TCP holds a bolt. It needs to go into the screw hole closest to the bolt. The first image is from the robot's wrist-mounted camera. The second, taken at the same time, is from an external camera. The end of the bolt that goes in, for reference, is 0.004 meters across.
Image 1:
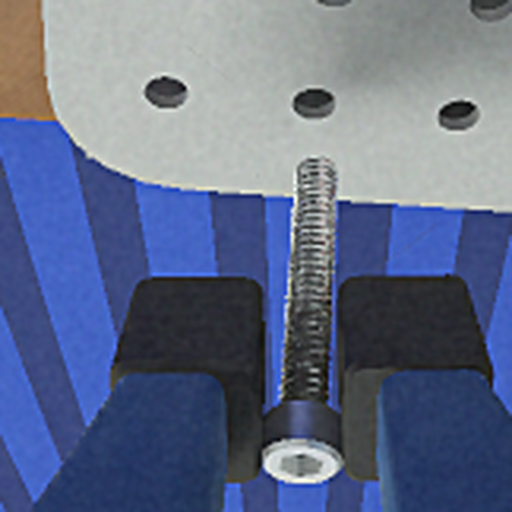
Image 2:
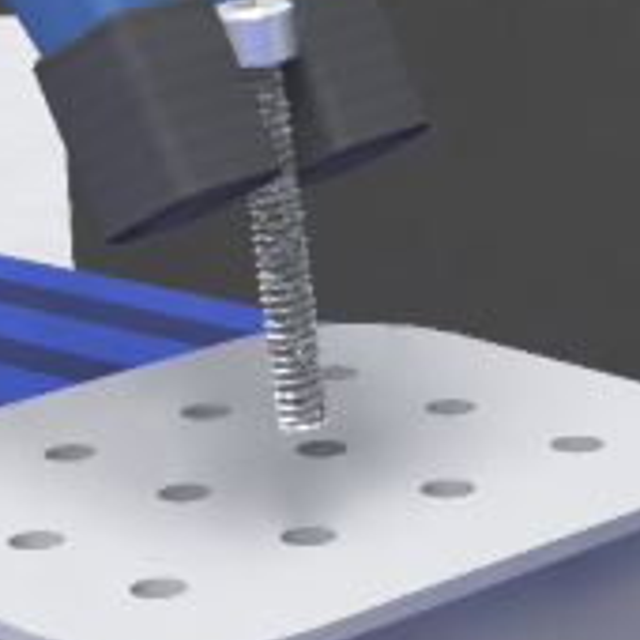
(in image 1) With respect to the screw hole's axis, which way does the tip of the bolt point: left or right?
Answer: Right

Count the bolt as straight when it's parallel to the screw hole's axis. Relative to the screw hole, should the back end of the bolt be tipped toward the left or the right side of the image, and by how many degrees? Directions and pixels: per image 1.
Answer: Toward the right side, 3.1 degrees

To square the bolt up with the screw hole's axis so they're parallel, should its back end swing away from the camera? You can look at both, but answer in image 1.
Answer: Yes

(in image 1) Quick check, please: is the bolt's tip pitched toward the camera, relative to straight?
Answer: No
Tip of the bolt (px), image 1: x=316, y=170
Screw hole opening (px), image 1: x=314, y=104
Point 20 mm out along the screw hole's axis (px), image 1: x=318, y=266
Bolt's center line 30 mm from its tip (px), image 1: x=302, y=446
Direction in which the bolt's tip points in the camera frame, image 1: [0.06, -0.67, 0.74]
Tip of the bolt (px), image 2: x=304, y=424
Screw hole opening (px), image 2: x=308, y=536
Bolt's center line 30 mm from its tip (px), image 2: x=251, y=28
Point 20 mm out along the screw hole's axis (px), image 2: x=299, y=281
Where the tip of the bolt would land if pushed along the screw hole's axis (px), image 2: x=308, y=535
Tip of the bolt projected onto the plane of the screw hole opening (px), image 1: x=315, y=103
